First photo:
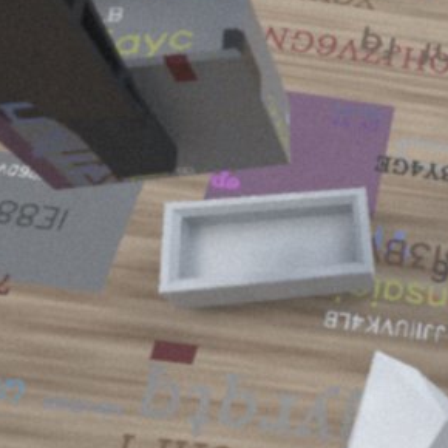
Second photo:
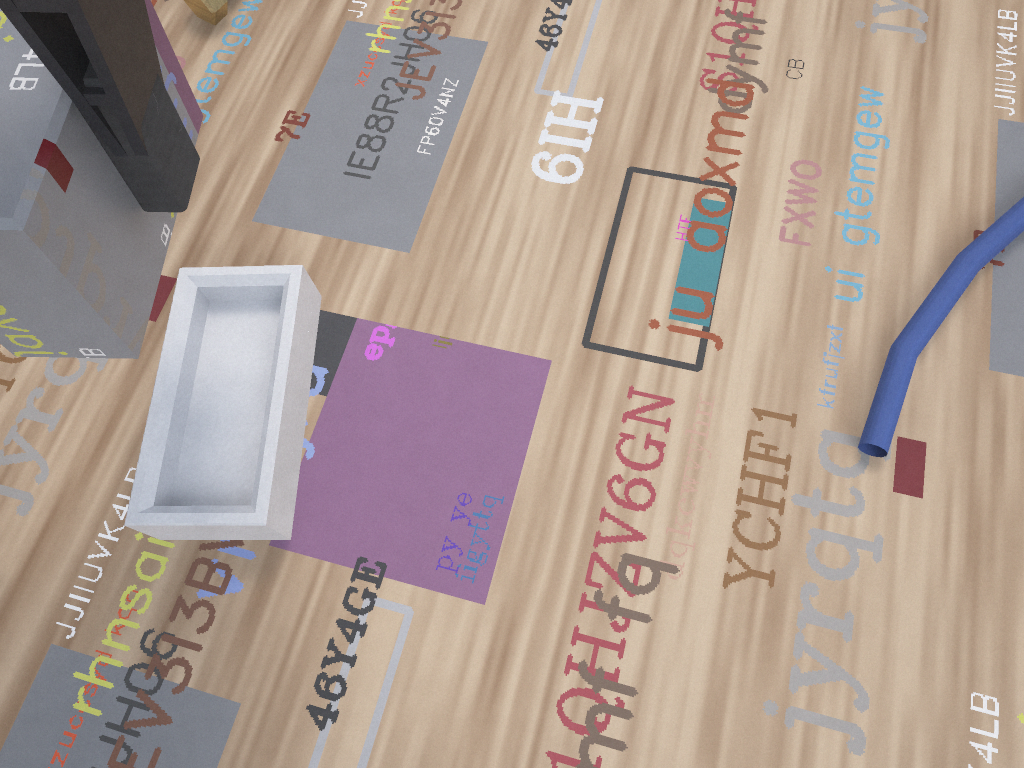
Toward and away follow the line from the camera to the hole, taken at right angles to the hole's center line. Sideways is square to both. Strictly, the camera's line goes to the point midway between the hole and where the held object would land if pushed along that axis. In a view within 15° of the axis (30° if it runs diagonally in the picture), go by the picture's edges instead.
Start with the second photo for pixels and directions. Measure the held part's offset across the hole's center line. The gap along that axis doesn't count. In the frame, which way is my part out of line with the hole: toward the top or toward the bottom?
top
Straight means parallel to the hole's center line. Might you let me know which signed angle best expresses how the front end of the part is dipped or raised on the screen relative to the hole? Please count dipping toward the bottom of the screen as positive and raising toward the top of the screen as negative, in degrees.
+5.9°
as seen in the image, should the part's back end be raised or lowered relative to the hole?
it should be lowered.
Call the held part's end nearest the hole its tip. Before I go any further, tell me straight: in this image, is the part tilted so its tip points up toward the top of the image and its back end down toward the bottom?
No
